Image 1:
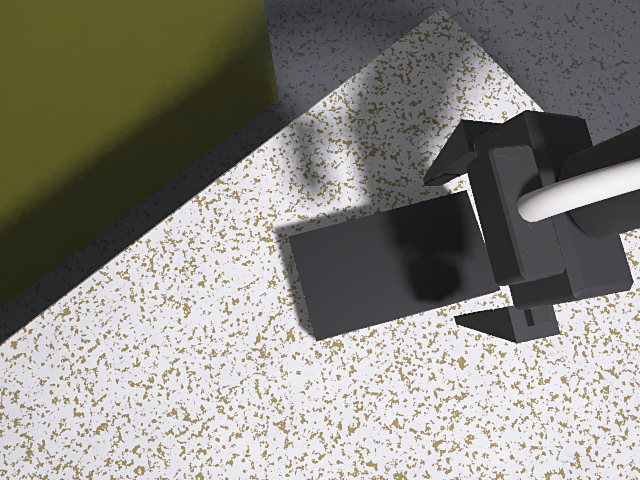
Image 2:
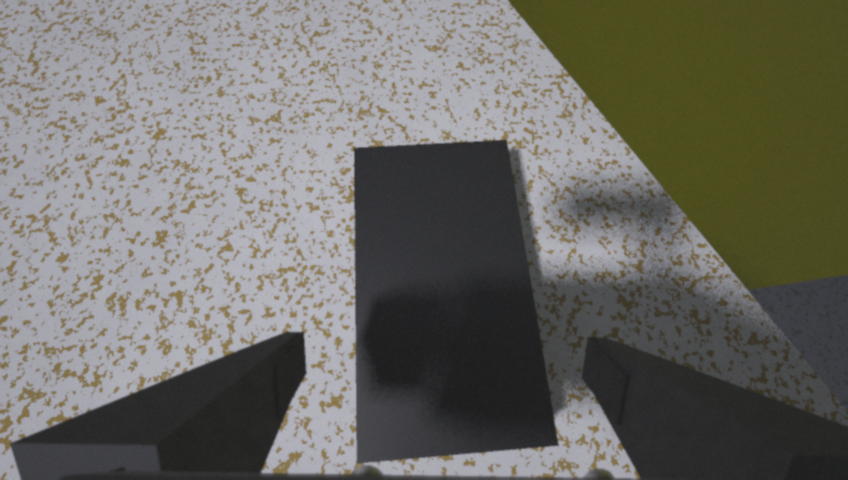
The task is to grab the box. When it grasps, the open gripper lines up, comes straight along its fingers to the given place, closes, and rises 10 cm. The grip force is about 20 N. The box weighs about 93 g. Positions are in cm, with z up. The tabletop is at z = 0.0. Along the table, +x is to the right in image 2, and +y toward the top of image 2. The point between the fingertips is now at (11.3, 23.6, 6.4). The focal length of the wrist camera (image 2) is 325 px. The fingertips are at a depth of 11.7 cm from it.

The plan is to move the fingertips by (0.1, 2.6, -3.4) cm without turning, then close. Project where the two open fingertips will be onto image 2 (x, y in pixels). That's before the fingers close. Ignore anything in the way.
(337, 293) and (545, 297)

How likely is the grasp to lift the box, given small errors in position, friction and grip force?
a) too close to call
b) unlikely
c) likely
a
